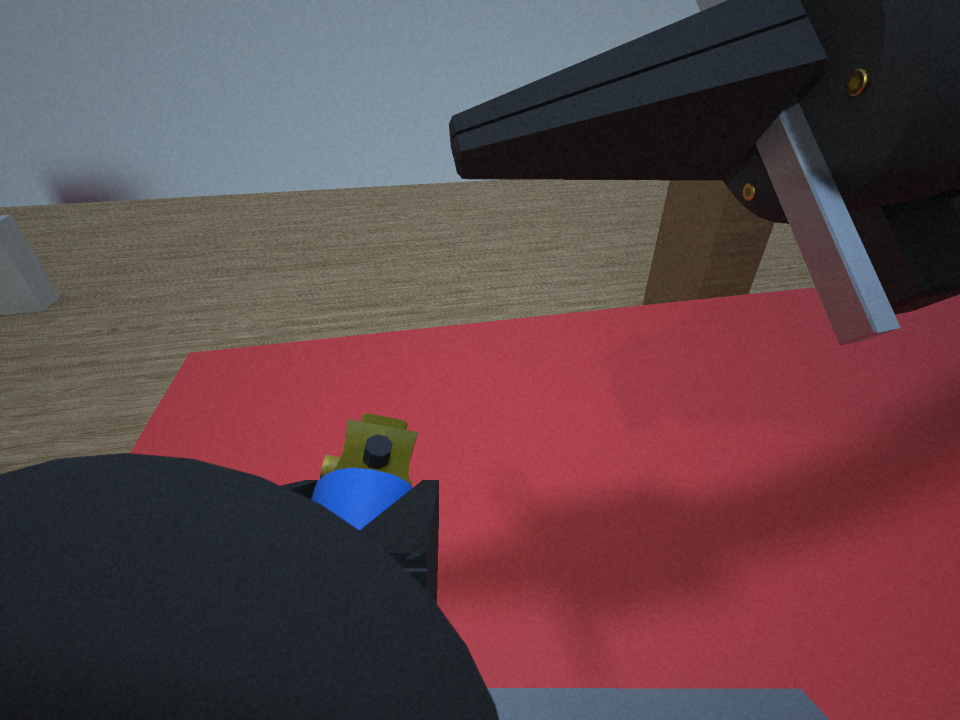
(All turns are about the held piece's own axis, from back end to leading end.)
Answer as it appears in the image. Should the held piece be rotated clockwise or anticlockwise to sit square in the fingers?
anticlockwise
